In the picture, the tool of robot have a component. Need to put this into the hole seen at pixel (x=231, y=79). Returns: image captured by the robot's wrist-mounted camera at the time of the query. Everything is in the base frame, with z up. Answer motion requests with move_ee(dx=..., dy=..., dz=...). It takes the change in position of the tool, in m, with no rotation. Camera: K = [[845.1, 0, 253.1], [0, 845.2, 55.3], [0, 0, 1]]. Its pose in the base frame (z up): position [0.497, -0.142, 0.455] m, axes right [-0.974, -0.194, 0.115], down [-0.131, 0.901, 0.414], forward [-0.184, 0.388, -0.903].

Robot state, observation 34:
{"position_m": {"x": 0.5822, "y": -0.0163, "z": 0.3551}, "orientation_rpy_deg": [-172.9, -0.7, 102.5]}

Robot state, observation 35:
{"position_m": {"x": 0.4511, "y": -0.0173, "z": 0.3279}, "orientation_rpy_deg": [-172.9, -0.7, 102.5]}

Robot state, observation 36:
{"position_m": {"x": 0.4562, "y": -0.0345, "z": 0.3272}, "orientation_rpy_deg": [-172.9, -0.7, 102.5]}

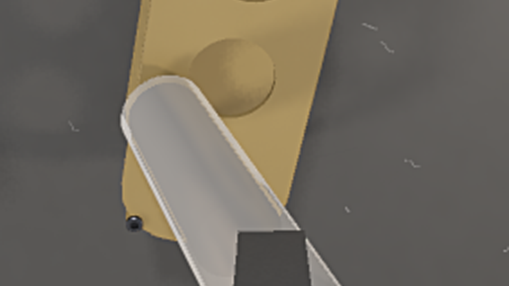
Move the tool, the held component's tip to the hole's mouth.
move_ee(dx=-0.0179, dy=-0.0105, dz=-0.0048)
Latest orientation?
[-172.9, -0.7, 102.5]
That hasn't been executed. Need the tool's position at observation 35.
{"x": 0.4511, "y": -0.0173, "z": 0.3279}
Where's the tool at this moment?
{"x": 0.4562, "y": -0.0345, "z": 0.3272}
